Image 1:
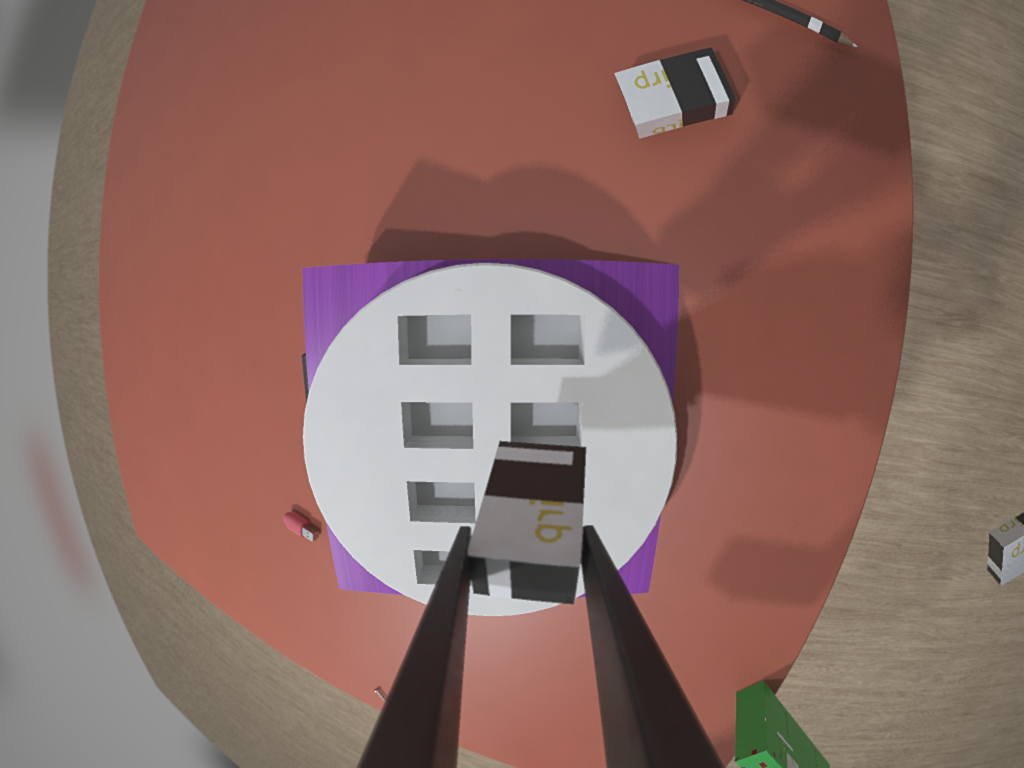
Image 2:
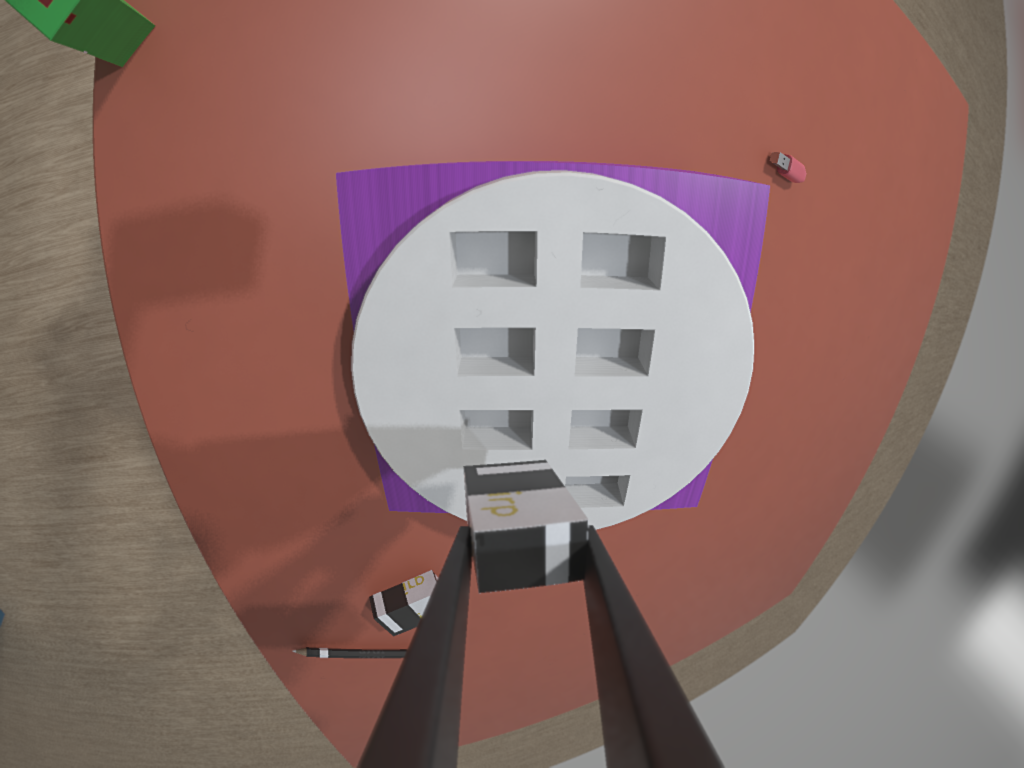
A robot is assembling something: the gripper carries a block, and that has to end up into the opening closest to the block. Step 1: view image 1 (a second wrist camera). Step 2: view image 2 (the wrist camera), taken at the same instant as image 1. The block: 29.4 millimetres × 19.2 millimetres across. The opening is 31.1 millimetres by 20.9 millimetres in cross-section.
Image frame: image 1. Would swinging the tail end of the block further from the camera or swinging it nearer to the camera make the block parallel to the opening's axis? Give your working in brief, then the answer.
Leading end at [542, 465]
30 mm back along its center line: [531, 530]
If it were straight, that would be at [548, 503]
The difference has a component of 26.2 px further from the camera
At about 2.97 px/mm, that's 26.2 / 2.97 = 8.8 mm
Its tail end leans asin(8.8 / 30) = 17° that way, so its leading end points nearer to the camera
Answer: nearer

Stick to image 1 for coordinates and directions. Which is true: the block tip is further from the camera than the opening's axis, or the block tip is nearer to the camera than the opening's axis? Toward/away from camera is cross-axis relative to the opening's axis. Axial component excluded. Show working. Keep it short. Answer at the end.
Image 1: leading end at [542, 465], opening at [546, 426]
Image 2: leading end at [505, 487], opening at [496, 430]
Let g be the gap along the axis, d the offset away from image 1's camera, and s the offset to the right in image 1
s ≈ -4.7 mm
In image 1 it looks 12.8 mm out along the axis: 0.3 g + 0.95 d + 0.04 s = 12.8
In image 2 it looks 20.4 mm out along the axis: 0.58 g - 0.79 d + 0.22 s = 20.4
Solving: g = 38.9 mm, d = 1.4 mm
Answer: further

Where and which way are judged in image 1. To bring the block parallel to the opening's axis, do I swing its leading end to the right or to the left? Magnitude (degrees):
13° left

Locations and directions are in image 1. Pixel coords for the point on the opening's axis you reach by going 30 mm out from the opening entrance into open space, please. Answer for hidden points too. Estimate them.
[552, 449]

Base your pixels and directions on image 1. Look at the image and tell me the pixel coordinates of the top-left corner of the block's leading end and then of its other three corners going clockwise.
[499, 440], [586, 446], [582, 487], [501, 481]

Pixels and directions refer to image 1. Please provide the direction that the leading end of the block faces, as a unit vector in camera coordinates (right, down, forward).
[0.16, -0.51, 0.84]

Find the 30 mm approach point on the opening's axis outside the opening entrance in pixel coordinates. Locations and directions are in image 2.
[494, 476]

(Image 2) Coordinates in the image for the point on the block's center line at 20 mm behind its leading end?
[514, 511]

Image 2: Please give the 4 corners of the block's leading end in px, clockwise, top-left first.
[463, 465], [545, 459], [546, 508], [466, 515]

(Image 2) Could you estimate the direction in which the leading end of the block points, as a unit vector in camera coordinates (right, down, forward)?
[-0.16, -0.16, 0.97]

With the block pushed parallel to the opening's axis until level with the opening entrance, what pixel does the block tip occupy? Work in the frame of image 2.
[506, 426]

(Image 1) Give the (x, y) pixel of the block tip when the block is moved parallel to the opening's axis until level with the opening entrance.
[536, 431]
